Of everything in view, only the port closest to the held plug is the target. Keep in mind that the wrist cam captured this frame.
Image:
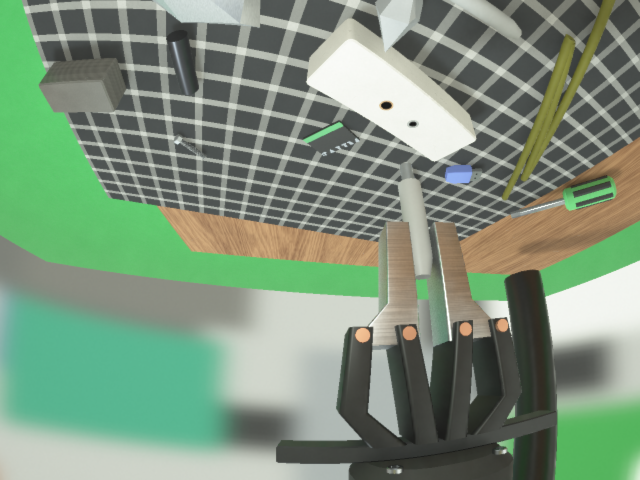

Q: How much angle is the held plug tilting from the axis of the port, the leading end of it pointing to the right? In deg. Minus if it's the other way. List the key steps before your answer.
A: Leading end at (405, 164)
50 mm back along its center line: (421, 271)
If it were straight, that would be at (413, 273)
The difference has a component of 8.1 px to the right
At about 2.6 px/mm, that's 8.1 / 2.6 = 3.1 mm
Its rear end leans asin(3.1 / 50) = 4° that way, so its leading end points to the left
Answer: -4
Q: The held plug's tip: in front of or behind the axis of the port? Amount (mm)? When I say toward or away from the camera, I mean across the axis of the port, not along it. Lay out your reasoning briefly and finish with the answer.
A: Leading end at (405, 164), port at (386, 105)
Gap along the axis ≈ 41.5 mm
Pushed straight in, it lands at (397, 100)
Its miss has a component of 4.0 px toward the viewer
Scale that way ≈ 1.33 px/mm
Offset = 4.0 / 1.33 = 3.0 mm
Answer: 3.0 mm in front
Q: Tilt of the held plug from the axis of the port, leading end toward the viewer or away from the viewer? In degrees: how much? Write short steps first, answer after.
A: If it were straight, the held plug would be seen about 56° from end-on
It's seen about 53° from end-on
Its rear end leans 56 - 53 = 3° toward the viewer, so its leading end points away from the viewer
Answer: 3 degrees away
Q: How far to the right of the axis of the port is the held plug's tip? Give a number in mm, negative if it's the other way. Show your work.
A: Leading end at (405, 164), port at (386, 105)
Gap along the axis ≈ 41.5 mm
Pushed straight in, it lands at (397, 100)
Its miss has a component of 11.7 px to the right
Scale that way ≈ 1.89 px/mm
Offset = 11.7 / 1.89 = 6.2 mm
Answer: 6.2
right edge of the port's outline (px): (391, 105)
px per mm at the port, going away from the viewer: 1.3
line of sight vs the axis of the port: 45 degrees
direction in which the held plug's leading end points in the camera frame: [0.00, -0.91, 0.42]
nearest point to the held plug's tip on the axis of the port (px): (392, 169)
